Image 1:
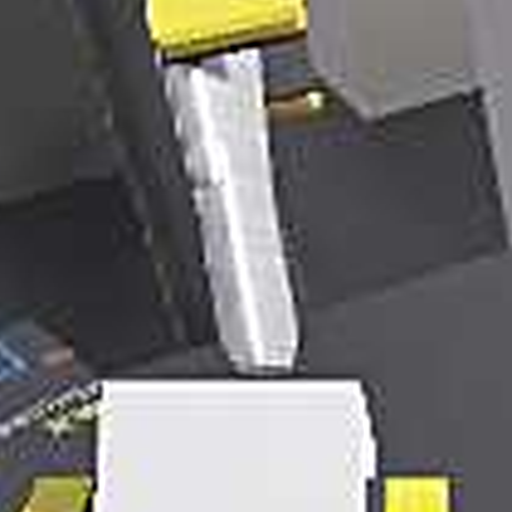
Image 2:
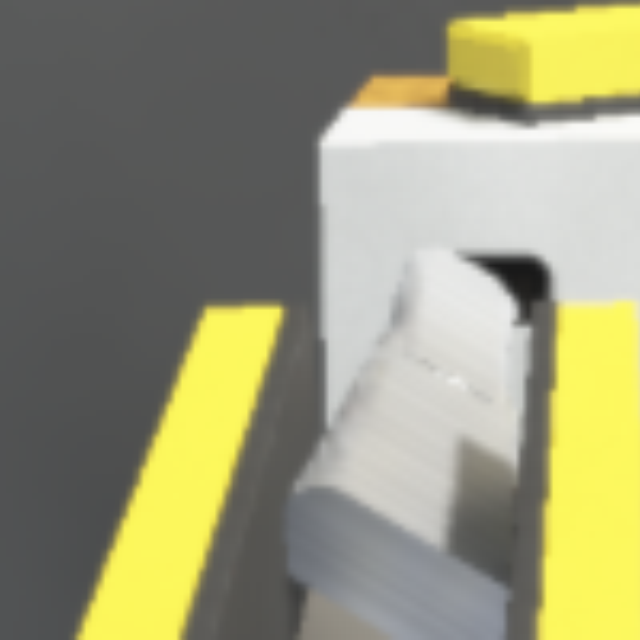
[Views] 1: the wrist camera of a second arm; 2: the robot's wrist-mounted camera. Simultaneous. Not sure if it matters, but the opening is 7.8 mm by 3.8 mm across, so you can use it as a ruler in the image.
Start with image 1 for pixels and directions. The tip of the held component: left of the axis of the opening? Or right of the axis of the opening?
right
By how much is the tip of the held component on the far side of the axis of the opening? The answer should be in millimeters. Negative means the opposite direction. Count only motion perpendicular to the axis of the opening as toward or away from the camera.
1.6
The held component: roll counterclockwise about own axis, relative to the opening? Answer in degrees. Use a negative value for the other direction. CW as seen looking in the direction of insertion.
-31
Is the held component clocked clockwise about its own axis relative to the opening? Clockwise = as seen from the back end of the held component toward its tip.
yes
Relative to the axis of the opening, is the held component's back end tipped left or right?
left
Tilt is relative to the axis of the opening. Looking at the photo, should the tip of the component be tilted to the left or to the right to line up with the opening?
To the left.
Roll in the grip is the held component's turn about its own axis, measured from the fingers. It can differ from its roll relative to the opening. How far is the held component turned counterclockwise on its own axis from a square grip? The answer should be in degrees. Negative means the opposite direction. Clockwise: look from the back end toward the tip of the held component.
-31
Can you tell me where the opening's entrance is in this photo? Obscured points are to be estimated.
(245, 412)
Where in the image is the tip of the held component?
(265, 370)
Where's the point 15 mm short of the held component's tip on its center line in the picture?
(231, 179)
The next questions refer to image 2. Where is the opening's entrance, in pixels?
(490, 289)
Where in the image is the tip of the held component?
(458, 278)
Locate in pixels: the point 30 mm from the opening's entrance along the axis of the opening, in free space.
(454, 415)
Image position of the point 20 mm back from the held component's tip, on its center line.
(434, 432)
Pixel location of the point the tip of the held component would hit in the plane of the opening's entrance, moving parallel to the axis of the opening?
(462, 267)
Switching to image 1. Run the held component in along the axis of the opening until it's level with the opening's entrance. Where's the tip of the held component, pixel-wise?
(265, 417)
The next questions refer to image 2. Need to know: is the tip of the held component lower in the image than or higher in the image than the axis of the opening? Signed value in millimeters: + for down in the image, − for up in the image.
-1.3
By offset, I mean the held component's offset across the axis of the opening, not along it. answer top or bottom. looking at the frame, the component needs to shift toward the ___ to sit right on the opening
bottom
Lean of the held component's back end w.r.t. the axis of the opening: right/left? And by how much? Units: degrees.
0°
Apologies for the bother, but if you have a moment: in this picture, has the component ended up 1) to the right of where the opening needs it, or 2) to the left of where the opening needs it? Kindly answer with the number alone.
2
